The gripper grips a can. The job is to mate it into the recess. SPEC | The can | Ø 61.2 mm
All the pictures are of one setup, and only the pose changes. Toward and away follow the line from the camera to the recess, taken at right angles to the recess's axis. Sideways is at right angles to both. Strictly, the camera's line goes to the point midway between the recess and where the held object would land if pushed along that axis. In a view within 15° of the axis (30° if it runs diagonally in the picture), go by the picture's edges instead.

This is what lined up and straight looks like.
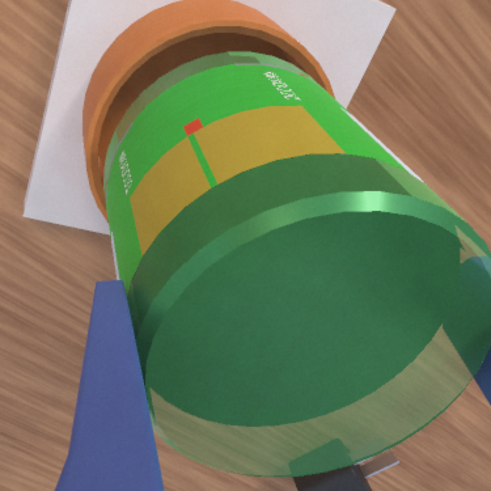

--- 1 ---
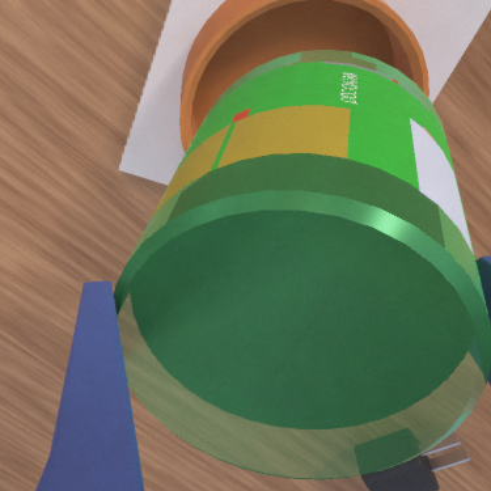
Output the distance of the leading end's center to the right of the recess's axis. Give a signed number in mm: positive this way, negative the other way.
-1.7
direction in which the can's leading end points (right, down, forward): [0.31, -0.59, 0.75]

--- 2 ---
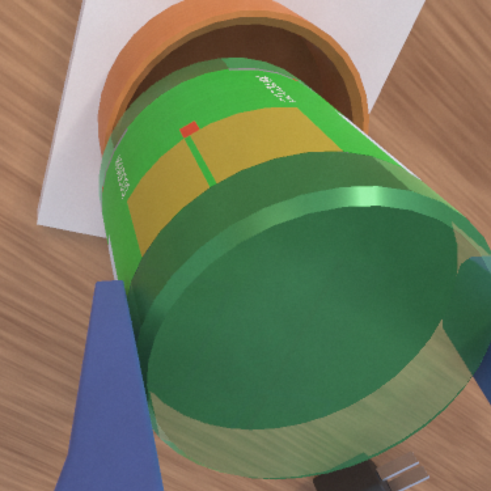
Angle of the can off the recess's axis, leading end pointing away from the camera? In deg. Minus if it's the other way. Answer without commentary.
-1
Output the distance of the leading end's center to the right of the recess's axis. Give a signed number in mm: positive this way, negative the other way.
-7.5
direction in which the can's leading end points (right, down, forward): [-0.09, -0.58, 0.81]

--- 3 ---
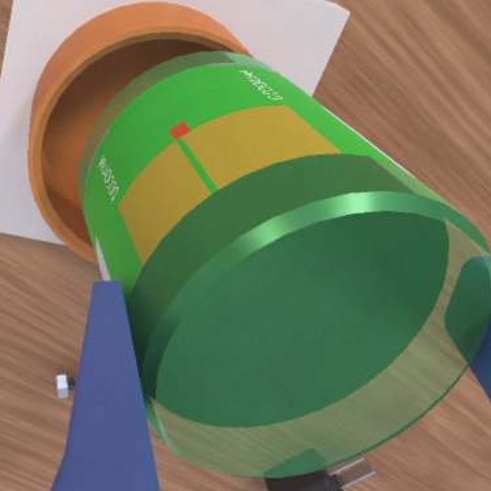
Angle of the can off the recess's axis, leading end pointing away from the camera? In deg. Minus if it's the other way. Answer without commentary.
-3
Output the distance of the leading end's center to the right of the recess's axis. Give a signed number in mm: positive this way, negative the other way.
8.0
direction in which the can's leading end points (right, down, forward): [-0.17, -0.60, 0.78]

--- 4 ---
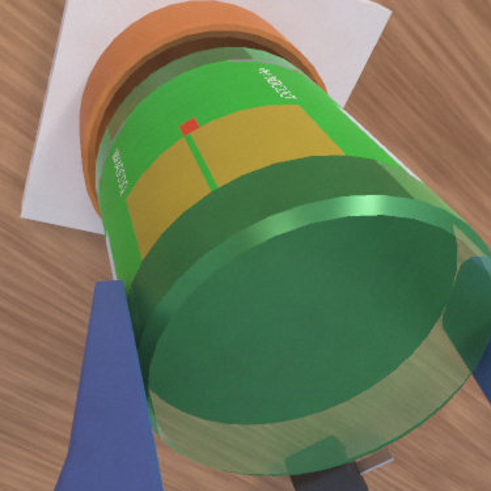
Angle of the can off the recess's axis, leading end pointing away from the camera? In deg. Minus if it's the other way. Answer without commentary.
-1
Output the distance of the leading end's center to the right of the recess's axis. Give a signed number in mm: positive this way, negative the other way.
0.0
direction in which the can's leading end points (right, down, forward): [-0.10, -0.62, 0.78]

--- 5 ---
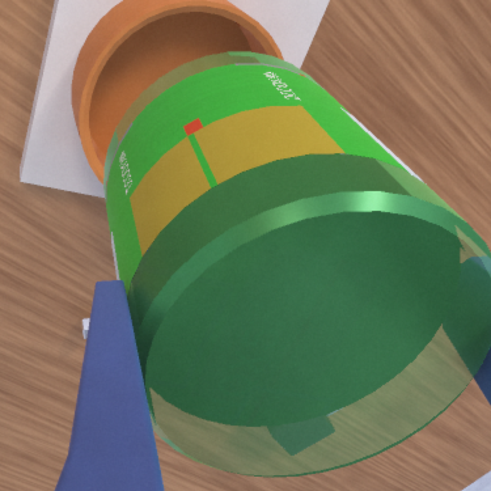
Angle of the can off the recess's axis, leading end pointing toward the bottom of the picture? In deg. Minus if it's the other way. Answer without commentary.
0
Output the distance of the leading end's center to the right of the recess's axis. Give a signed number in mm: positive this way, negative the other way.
-2.7
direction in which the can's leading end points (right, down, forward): [-0.07, -0.60, 0.80]

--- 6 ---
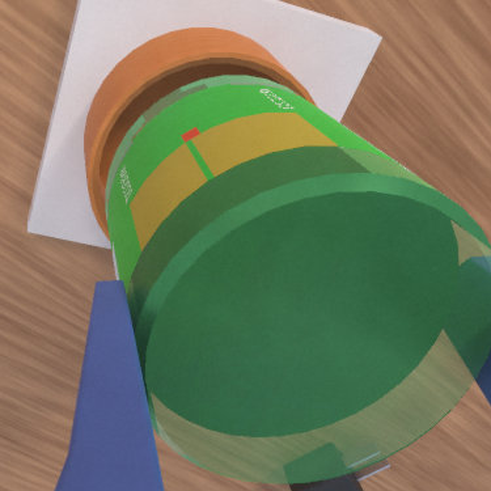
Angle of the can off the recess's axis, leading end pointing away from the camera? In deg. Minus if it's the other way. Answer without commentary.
5
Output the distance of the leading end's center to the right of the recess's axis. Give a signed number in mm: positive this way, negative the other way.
1.1
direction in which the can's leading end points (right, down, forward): [-0.06, -0.52, 0.85]
